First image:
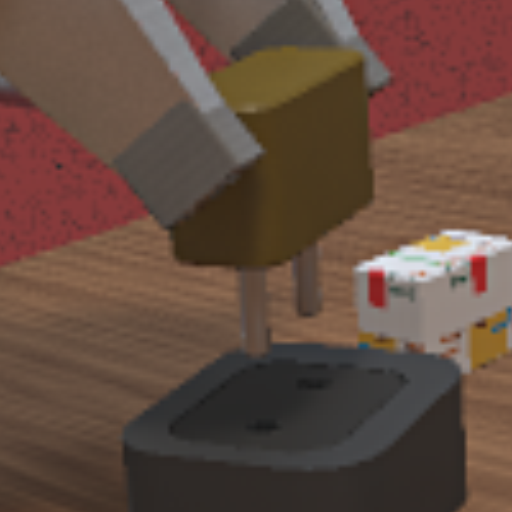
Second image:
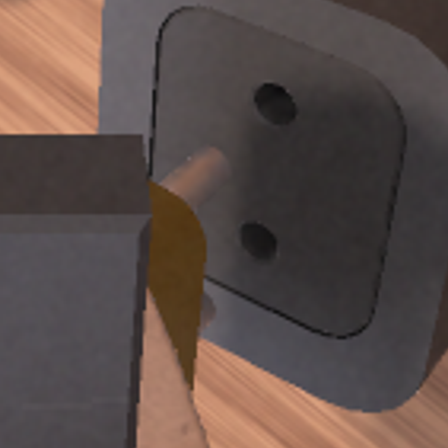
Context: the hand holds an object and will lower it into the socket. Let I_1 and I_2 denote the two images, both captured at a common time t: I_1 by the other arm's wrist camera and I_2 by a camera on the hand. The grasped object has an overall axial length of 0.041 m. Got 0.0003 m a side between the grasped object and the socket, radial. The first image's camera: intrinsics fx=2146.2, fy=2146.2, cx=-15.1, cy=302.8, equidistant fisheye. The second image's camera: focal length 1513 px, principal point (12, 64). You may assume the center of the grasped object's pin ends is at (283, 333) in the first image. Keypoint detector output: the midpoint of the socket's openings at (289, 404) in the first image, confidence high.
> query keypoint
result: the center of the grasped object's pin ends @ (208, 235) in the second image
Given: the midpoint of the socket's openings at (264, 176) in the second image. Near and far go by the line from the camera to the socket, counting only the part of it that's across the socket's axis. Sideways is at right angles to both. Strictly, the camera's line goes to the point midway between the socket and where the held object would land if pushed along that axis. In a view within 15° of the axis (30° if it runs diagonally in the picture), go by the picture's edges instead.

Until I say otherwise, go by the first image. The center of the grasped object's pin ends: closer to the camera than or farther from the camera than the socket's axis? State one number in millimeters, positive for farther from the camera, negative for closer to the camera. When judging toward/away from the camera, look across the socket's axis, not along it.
+0.1
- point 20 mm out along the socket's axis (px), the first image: (280, 282)
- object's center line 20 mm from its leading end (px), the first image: (275, 209)
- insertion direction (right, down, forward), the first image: [0.12, 0.95, 0.29]
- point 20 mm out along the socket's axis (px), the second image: (164, 278)
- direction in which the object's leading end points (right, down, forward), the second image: [0.62, -0.45, 0.65]
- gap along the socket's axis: 11.8 mm
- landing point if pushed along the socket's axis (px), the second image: (265, 177)
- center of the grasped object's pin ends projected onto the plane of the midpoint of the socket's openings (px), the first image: (289, 404)
